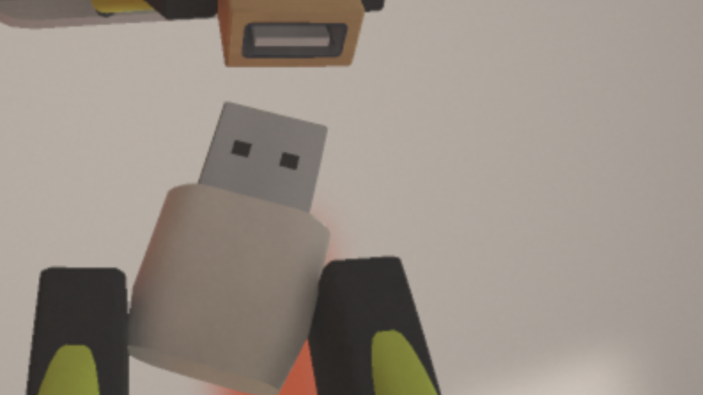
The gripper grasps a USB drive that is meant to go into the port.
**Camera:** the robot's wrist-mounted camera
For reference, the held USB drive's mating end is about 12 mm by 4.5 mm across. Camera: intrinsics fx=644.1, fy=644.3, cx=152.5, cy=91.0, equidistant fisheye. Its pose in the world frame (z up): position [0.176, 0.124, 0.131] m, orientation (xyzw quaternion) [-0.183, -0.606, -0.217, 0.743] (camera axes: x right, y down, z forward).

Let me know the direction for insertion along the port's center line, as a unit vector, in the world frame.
[-0.97, -0.20, 0.14]
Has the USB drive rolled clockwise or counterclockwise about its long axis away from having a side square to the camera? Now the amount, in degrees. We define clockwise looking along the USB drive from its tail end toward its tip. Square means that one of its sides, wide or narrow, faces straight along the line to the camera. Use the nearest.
counterclockwise, 1°
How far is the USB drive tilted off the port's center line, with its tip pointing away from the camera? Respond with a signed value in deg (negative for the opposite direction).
-4
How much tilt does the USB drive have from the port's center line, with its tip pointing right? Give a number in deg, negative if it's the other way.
+21
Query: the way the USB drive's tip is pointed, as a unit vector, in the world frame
[-0.82, -0.38, 0.43]
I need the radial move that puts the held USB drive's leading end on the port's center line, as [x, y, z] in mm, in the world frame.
[1.1, -2.7, 3.7]
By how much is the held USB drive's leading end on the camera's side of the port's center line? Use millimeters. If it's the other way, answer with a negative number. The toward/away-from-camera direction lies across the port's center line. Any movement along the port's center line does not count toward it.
-1.0
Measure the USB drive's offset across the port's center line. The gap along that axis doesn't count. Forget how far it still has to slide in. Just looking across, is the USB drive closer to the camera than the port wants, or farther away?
farther away
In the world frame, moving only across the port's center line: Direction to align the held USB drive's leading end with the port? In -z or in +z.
+z
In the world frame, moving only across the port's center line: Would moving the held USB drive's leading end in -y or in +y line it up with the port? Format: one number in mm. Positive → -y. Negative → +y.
+2.7
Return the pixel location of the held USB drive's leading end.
(274, 123)
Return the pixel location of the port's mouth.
(294, 40)
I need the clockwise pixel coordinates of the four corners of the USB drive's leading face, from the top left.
(224, 99), (329, 125), (321, 146), (222, 121)
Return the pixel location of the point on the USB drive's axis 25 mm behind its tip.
(214, 331)
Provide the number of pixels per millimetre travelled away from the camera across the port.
6.0
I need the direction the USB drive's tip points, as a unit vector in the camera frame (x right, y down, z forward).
[0.32, -0.77, 0.55]
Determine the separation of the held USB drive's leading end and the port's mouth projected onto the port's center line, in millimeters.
11.8 mm
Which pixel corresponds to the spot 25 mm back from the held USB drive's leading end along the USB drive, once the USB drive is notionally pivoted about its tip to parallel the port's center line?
(309, 325)
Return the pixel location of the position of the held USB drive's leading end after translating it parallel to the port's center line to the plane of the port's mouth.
(260, 54)
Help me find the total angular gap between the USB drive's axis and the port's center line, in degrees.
22°
